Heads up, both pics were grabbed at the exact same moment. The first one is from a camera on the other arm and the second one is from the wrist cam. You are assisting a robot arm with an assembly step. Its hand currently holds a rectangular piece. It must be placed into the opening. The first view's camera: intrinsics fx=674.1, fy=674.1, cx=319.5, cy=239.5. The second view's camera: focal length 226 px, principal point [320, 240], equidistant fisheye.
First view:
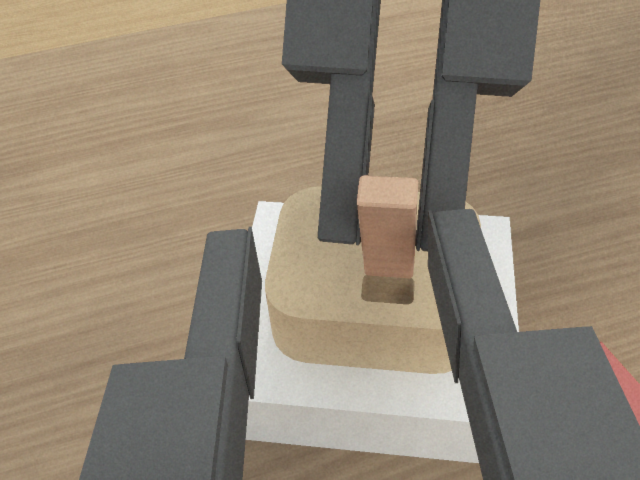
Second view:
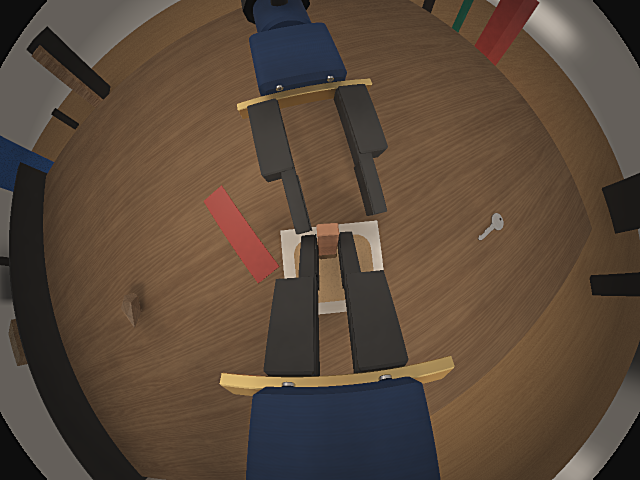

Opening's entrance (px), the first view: [387, 289]
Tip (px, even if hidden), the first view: [389, 264]
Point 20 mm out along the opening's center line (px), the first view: [391, 241]
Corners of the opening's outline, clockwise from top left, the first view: [363, 273], [414, 277], [413, 305], [360, 300]
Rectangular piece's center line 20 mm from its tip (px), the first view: [388, 228]
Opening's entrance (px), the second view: [327, 252]
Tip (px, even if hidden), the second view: [327, 250]
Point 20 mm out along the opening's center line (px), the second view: [327, 250]
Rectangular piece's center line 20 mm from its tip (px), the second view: [327, 239]
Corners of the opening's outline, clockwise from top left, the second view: [317, 247], [335, 245], [337, 257], [318, 259]
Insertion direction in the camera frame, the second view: [0.04, 0.13, 0.99]
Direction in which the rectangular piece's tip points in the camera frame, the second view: [0.02, 0.36, 0.93]
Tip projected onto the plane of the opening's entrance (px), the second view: [327, 251]
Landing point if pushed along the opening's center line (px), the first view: [387, 291]
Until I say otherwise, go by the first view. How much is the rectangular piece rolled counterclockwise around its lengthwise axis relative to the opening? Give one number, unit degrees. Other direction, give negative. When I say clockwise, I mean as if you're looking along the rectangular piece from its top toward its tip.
-1
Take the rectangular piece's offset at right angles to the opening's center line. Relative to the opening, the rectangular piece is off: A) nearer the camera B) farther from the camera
A
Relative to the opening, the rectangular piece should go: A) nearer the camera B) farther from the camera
B
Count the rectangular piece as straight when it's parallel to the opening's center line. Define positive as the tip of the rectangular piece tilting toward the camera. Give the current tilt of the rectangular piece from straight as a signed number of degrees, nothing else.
-14
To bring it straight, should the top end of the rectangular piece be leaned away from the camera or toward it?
Lean it 14 degrees away from the camera.
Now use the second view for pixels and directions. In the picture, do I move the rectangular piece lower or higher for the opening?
Move it lower in the picture.
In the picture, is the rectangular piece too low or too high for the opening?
It's too high in the picture.
